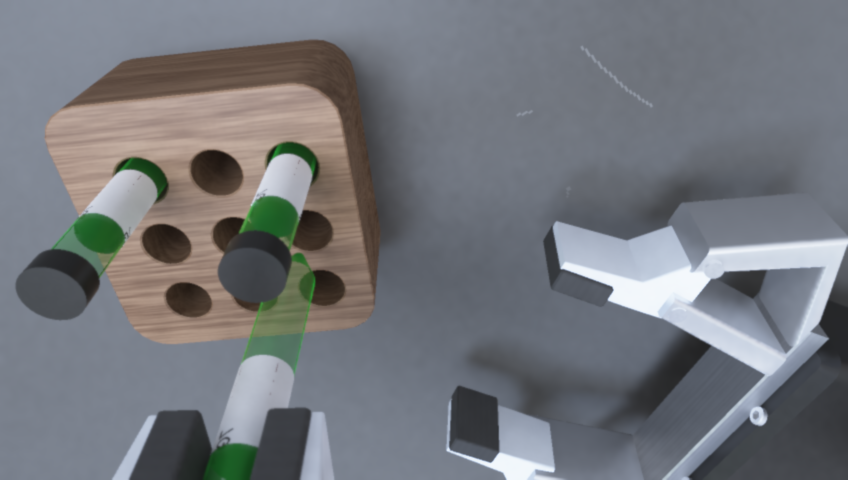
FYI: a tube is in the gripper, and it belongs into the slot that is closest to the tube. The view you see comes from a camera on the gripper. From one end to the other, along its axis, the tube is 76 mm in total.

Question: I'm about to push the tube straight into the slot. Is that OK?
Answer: Yes. It's lined up and straight, so push it straight in.
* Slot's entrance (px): [308, 231]
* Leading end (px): [299, 256]
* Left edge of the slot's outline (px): [284, 225]
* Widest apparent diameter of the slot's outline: 49 px
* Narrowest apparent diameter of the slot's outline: 40 px
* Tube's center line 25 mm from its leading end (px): [279, 329]
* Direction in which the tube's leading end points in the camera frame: [-0.01, -0.54, 0.84]
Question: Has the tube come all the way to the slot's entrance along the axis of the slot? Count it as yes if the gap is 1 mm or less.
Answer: No
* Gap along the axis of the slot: 10.7 mm
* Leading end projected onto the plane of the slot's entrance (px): [305, 231]
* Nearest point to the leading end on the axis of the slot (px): [301, 256]
